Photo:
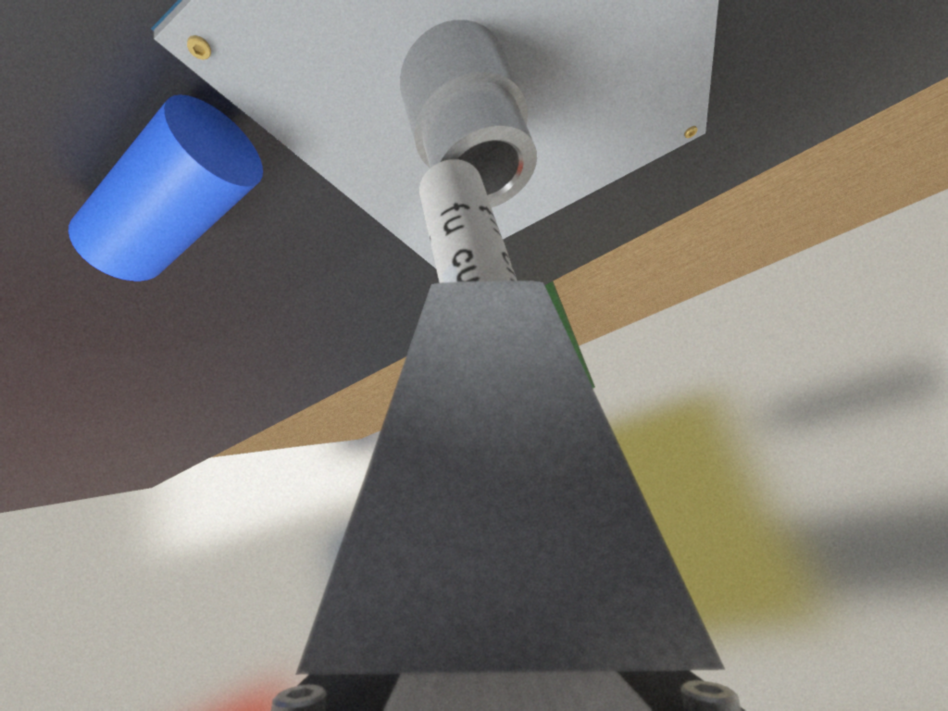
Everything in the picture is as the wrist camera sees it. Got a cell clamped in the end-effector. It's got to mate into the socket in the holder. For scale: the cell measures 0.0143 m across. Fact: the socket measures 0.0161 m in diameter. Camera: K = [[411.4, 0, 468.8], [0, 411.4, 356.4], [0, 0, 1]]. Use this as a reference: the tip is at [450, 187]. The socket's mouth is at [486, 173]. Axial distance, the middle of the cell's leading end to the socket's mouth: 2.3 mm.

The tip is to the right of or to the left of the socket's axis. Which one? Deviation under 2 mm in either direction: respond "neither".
Left
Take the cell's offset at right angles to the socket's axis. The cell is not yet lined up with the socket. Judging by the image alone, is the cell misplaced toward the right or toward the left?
Toward the left
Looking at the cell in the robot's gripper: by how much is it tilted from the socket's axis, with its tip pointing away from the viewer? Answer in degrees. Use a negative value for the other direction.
+10
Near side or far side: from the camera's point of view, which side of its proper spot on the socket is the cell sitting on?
Near side
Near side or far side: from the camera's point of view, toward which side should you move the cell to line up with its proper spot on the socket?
Far side
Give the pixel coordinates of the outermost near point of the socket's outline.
[479, 146]
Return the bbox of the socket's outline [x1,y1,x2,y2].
[453, 143, 520, 199]
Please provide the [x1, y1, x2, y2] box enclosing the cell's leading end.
[419, 158, 481, 213]
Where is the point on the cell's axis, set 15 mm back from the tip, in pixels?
[463, 233]
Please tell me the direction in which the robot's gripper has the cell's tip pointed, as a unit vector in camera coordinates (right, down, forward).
[-0.21, -0.84, 0.50]
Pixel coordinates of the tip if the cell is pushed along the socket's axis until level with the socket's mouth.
[448, 180]
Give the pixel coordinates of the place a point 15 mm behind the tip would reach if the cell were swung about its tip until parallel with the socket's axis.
[466, 240]
